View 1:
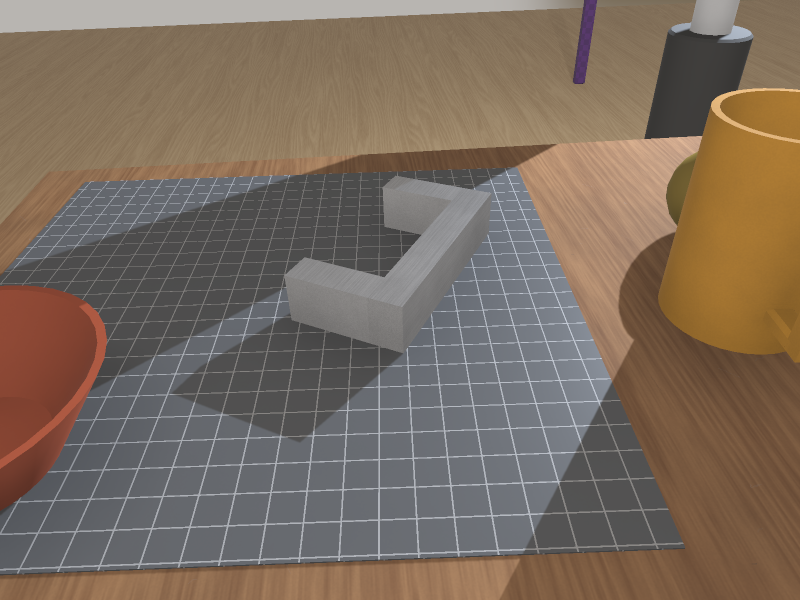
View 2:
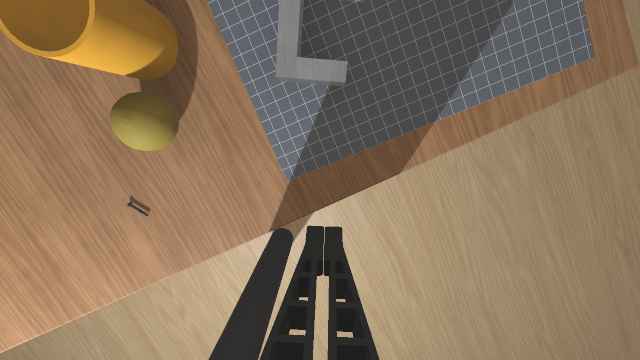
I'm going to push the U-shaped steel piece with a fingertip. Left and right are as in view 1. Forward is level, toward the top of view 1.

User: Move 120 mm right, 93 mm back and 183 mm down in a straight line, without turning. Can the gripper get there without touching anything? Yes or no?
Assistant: No
